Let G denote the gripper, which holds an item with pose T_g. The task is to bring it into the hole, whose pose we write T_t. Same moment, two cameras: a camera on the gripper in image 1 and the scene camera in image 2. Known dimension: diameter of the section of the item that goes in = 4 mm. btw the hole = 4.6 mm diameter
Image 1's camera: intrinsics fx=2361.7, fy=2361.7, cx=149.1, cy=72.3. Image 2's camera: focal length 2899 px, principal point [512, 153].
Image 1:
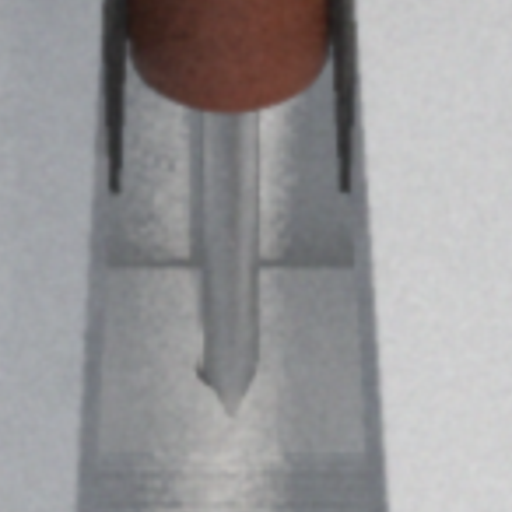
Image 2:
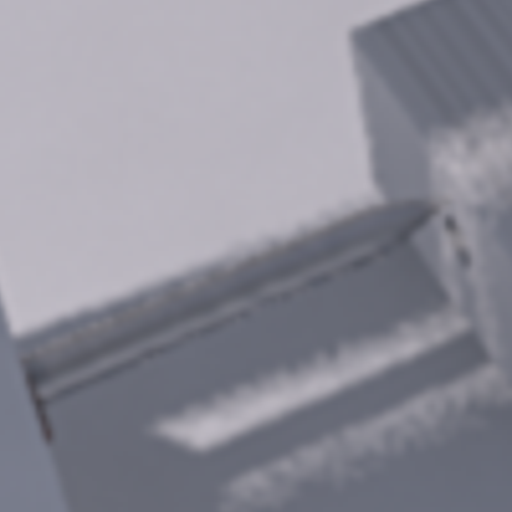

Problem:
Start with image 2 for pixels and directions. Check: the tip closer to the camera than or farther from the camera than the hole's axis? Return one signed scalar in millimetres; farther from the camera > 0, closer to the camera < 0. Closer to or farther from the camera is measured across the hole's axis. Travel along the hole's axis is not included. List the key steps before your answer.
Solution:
Image 2: tip at [448, 199], hole at [458, 242]
Image 1: tip at [231, 415], hole at [225, 367]
Let g be the gap along the axis, d the offset away from image 2's camera, and s the offset downward in image 2
s ≈ -3.4 mm
In image 2 it looks -0.7 mm out along the axis: 0.97 g + 0.24 d = -0.7
In image 1 it looks 0.4 mm across the axis (right is positive): 0.65 d - 0.76 s = 0.4
Solving: g = 0.1 mm, d = -3.4 mm
Answer: -3.4

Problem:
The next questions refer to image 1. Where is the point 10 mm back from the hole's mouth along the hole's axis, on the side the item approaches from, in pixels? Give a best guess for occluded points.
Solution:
[224, 278]

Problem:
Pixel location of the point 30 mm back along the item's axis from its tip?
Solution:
[229, 126]

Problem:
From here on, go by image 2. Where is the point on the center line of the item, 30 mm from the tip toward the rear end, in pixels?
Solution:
[92, 354]

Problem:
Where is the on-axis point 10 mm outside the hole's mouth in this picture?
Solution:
[344, 293]

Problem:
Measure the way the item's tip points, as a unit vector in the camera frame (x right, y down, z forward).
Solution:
[0.88, -0.38, 0.27]

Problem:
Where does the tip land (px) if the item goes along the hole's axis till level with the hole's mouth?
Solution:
[450, 198]

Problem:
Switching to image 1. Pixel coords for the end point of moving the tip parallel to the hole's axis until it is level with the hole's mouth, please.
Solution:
[231, 416]
